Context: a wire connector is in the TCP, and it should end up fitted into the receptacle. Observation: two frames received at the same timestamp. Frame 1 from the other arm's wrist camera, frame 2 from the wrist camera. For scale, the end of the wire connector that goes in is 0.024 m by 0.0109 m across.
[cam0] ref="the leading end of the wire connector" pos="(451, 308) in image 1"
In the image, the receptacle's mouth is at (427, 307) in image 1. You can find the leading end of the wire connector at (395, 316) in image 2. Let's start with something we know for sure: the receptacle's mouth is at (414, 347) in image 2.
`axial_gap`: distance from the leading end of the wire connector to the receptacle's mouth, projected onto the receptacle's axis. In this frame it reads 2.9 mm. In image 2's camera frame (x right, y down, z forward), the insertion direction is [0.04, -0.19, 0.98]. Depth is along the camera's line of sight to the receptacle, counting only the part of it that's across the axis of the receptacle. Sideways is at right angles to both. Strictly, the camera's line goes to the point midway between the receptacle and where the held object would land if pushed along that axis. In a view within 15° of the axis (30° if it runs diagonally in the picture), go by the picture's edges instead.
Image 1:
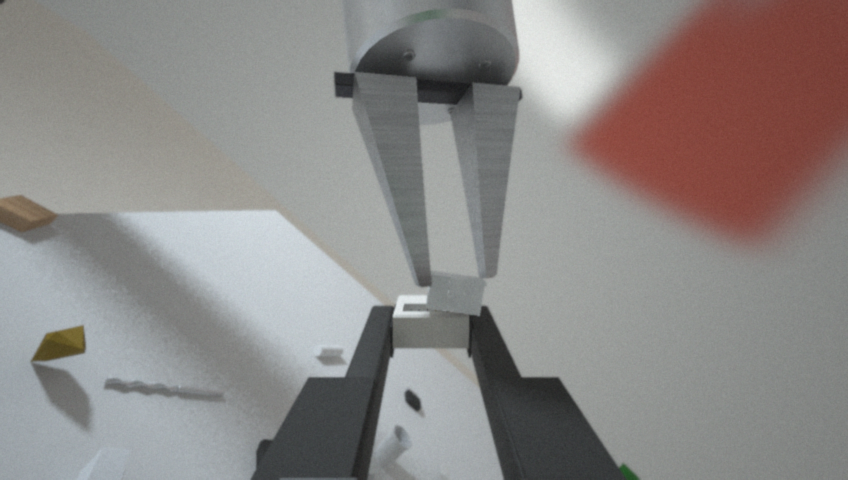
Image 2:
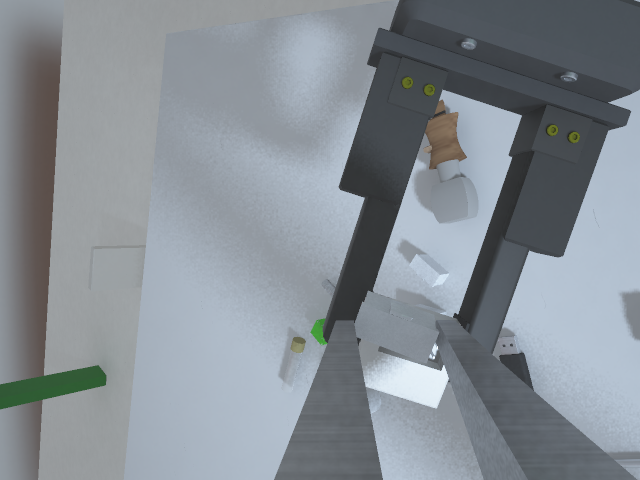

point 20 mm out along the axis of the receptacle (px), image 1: (427, 268)
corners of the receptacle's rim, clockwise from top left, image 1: (404, 303), (450, 303), (453, 311), (402, 311)
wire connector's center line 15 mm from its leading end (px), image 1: (456, 277)
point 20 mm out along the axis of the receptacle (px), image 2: (425, 373)
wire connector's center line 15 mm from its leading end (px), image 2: (394, 333)
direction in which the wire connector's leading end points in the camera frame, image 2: [0.19, -0.20, 0.96]
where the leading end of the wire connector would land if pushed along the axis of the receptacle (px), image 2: (394, 313)
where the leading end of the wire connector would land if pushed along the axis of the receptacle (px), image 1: (451, 314)

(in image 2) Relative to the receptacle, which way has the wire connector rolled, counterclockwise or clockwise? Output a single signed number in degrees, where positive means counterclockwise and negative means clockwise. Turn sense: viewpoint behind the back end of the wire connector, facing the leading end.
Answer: 0

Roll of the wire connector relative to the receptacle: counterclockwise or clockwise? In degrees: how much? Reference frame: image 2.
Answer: 0 deg

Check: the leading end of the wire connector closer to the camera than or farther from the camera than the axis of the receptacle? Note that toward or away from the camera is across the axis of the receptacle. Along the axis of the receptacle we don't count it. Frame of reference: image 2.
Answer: closer

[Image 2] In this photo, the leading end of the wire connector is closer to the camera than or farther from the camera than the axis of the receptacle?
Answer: closer

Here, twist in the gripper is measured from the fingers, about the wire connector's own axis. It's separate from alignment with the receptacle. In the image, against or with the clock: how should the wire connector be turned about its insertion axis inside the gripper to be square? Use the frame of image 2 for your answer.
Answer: against the clock

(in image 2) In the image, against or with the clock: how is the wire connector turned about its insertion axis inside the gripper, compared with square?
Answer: with the clock

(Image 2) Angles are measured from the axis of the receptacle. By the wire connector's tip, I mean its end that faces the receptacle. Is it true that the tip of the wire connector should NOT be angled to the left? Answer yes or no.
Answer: no

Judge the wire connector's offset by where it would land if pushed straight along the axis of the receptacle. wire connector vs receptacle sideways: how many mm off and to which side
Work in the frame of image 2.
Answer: 2.4 mm, left

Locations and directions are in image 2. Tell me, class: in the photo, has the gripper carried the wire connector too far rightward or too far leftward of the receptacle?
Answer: It has carried it too far leftward.
